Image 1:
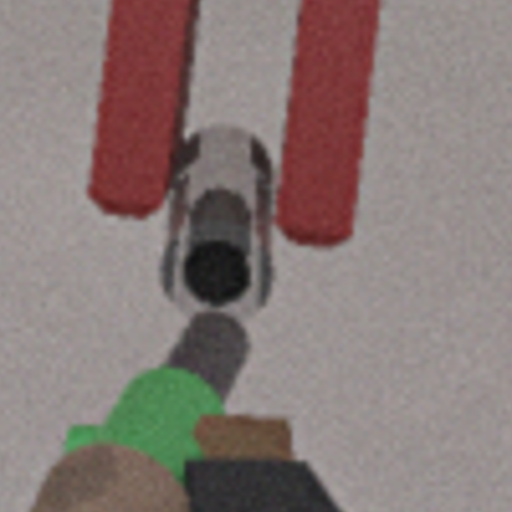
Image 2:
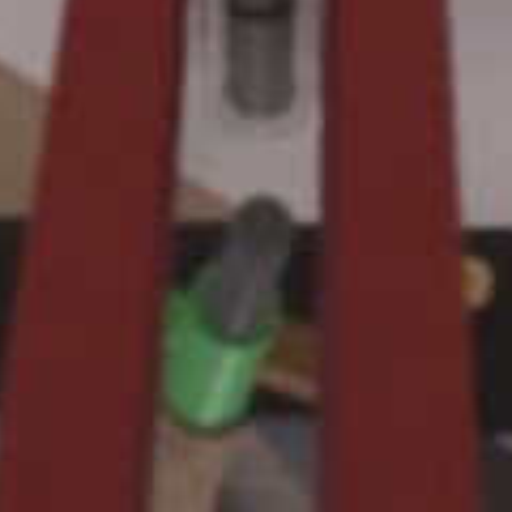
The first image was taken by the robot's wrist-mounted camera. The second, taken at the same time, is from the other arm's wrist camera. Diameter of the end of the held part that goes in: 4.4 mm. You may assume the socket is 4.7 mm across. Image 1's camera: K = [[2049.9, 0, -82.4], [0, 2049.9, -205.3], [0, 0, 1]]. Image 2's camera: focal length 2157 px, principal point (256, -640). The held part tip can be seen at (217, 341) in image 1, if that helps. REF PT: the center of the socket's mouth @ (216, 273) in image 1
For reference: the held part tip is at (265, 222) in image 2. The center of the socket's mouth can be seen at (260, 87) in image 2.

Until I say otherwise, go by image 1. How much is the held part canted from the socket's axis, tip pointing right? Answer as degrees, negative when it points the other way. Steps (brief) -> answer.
Tip at (217, 341)
20 mm back along its center line: (138, 481)
If it were straight, that would be at (207, 484)
The difference has a component of 69.4 px left
At about 17.94 px/mm, that's 69.4 / 17.94 = 3.9 mm
Its tail end leans asin(3.9 / 20) = 11° that way, so its tip points right
So: 11
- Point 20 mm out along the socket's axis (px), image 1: (208, 390)
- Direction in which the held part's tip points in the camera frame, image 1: [0.36, -0.15, 0.92]
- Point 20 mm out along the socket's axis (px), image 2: (262, 248)
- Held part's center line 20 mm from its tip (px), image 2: (217, 352)
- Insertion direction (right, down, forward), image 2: [-0.01, -0.79, -0.61]
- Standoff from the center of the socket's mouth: 14.7 mm
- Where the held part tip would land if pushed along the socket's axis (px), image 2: (264, 101)
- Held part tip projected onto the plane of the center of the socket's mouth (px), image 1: (222, 259)
